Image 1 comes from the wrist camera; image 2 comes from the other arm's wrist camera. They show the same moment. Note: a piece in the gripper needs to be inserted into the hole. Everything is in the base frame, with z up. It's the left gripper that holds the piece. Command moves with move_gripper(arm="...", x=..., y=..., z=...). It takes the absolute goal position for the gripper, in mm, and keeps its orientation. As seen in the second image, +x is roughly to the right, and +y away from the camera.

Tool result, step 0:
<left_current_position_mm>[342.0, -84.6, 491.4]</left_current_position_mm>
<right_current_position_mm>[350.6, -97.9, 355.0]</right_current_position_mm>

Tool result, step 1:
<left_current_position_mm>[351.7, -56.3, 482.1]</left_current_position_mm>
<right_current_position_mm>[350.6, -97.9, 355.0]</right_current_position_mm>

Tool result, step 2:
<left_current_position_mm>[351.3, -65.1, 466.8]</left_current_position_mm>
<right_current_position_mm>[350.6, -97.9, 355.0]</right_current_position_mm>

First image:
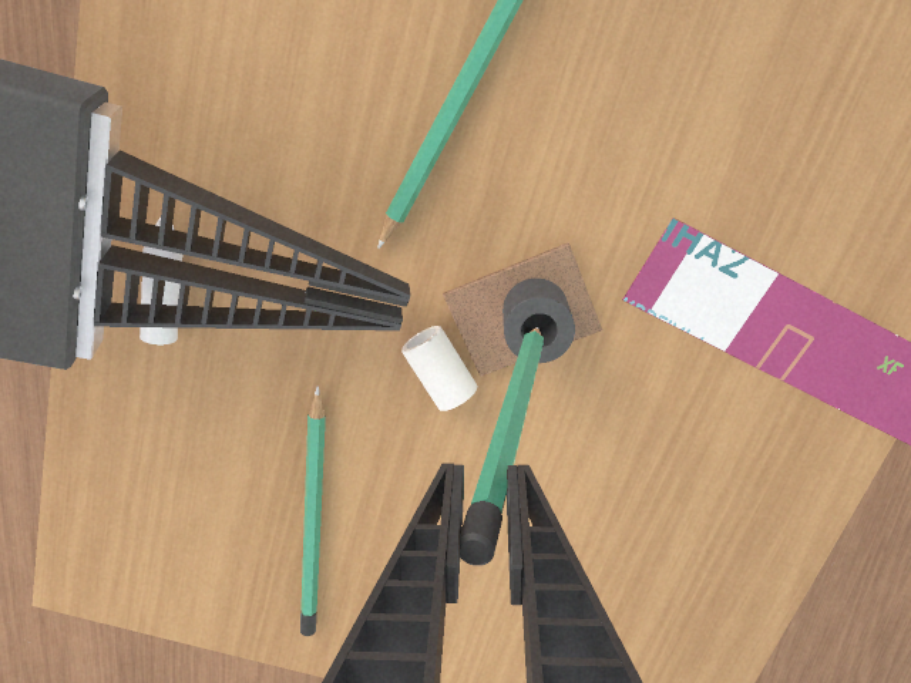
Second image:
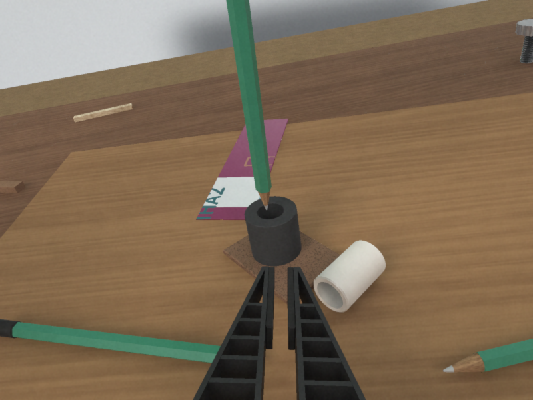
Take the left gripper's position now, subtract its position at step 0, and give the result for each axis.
[9.3, 19.5, -24.6]

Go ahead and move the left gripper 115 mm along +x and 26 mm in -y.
move_gripper(arm="left", x=466.3, y=-91.1, z=466.8)
